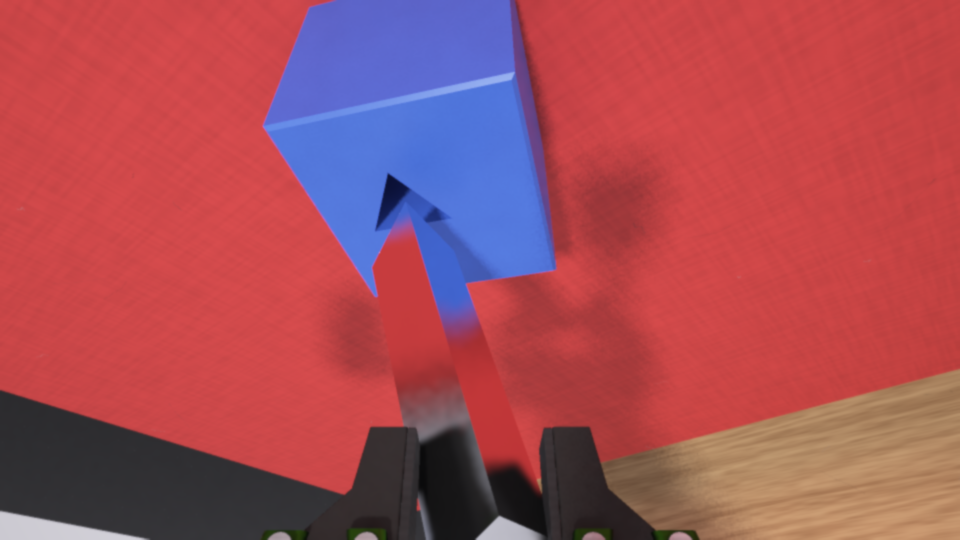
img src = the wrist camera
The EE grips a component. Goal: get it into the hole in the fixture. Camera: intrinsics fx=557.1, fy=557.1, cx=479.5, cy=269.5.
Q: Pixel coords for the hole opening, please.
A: (405, 208)

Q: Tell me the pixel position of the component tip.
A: (411, 240)

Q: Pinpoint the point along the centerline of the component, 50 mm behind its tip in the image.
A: (451, 381)

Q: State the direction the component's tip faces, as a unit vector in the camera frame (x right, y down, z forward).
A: [-0.27, -0.68, 0.69]

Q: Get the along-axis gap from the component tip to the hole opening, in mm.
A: 15.9 mm

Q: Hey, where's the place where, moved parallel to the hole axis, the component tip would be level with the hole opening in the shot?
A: (414, 202)

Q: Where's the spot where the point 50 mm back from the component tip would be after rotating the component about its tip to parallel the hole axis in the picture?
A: (394, 401)

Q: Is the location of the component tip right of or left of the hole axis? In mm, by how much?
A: right, 2.7 mm

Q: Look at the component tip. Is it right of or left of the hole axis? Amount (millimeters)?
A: right, 2.7 mm

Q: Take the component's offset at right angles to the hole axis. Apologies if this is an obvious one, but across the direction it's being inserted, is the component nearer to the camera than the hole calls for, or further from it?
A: nearer

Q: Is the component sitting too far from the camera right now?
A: No

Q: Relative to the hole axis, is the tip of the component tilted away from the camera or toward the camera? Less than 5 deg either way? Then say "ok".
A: away

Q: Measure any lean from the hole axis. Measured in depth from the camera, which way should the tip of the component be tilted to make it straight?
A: Toward the camera

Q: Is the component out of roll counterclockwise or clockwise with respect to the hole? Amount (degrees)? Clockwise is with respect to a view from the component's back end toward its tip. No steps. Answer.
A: clockwise, 13 deg

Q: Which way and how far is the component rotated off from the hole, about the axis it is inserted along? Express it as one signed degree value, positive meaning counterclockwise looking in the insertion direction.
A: -13°

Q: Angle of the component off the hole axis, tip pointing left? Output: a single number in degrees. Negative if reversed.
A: 14

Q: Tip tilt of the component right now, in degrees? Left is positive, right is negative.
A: +14°
